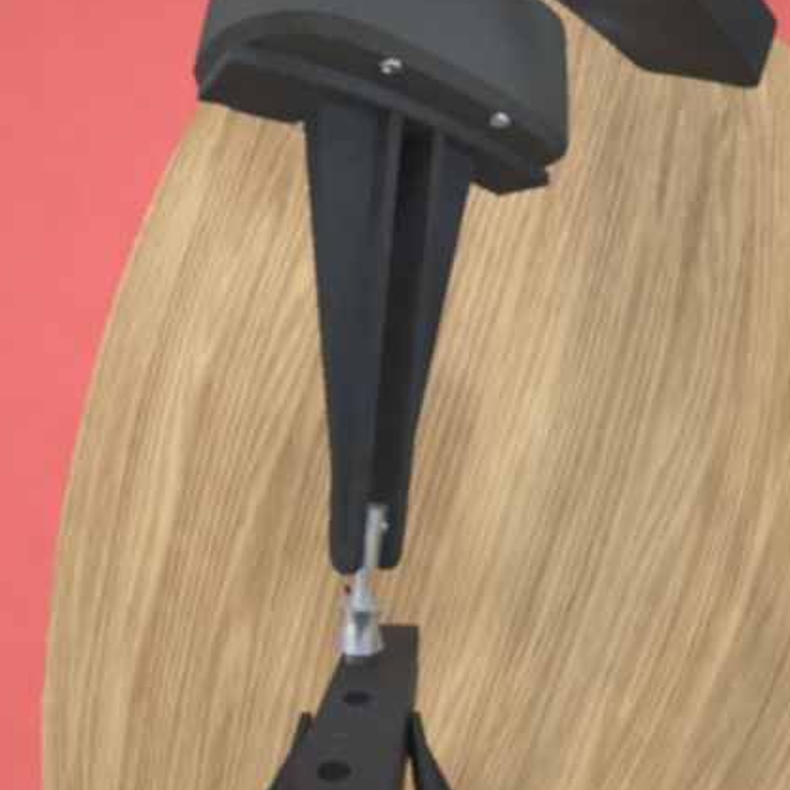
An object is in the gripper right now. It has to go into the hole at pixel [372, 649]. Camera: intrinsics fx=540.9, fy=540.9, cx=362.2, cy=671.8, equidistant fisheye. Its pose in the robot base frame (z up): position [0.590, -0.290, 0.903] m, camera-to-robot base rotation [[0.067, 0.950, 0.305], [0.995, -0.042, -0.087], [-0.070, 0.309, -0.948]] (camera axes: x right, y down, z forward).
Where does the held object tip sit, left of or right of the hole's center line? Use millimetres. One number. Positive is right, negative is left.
-4.8
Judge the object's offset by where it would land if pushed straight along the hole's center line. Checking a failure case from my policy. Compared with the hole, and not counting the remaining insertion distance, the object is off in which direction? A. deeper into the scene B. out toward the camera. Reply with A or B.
B
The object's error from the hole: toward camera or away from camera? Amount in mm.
Toward camera, 10.8 mm.
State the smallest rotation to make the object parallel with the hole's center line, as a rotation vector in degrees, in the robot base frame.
[1, 0, 5]
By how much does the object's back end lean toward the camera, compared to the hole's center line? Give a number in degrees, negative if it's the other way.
+1
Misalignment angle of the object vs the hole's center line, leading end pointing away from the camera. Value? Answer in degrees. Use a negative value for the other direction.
+1
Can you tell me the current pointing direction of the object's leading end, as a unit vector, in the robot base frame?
[0.98, -0.14, -0.16]
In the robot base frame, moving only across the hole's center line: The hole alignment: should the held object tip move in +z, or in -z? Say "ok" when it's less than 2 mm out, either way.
-z
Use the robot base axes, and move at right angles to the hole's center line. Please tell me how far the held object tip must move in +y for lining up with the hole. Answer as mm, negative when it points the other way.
+4.1
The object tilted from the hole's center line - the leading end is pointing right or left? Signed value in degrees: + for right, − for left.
-5
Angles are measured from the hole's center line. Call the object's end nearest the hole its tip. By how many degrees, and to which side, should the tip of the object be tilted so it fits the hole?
5° to the right
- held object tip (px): (356, 660)
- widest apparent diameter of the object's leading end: 23 px
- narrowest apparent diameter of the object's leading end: 10 px
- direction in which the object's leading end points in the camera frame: [-0.07, 0.89, 0.46]
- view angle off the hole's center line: 66°
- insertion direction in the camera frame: [0.02, 0.89, 0.45]
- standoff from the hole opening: 1.2 mm
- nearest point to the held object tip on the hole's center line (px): (372, 645)
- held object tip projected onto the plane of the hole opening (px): (356, 664)
